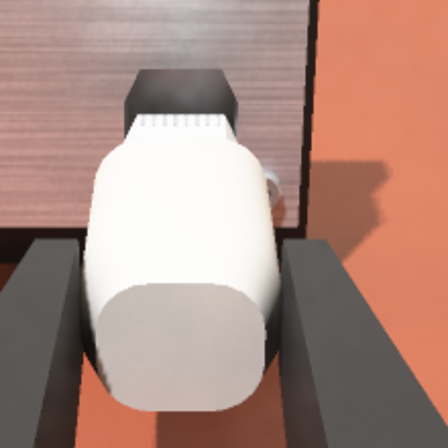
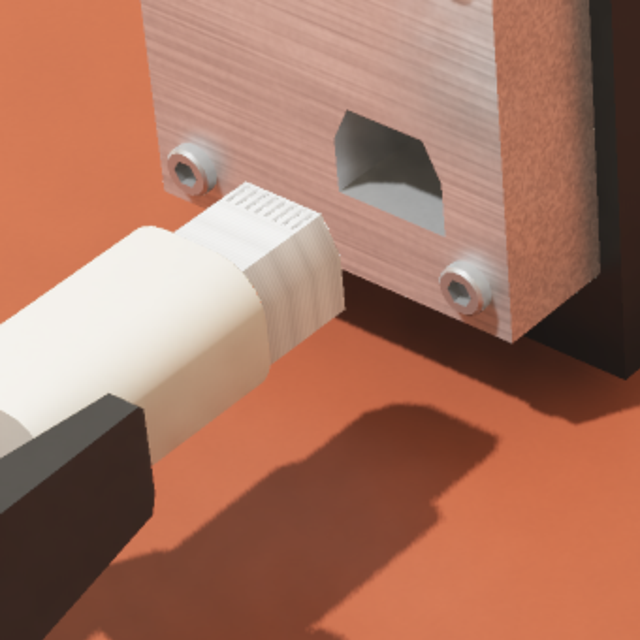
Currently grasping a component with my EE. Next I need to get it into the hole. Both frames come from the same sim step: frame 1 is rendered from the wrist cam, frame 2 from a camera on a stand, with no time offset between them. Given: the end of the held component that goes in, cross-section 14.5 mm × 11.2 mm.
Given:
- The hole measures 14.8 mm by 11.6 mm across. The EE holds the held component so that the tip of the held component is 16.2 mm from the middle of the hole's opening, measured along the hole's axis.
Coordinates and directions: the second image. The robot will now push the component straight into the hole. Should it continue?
Yes. It's lined up and straight, so guide it straight in.
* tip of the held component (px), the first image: (180, 159)
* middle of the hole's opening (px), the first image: (180, 112)
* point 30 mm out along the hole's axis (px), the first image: (181, 209)
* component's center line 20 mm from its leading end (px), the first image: (180, 232)
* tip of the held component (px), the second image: (289, 241)
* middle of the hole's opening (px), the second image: (388, 170)
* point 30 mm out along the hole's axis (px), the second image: (201, 306)
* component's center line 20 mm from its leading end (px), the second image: (160, 335)
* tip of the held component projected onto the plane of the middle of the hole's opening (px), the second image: (387, 168)
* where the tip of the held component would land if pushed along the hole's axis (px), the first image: (180, 110)
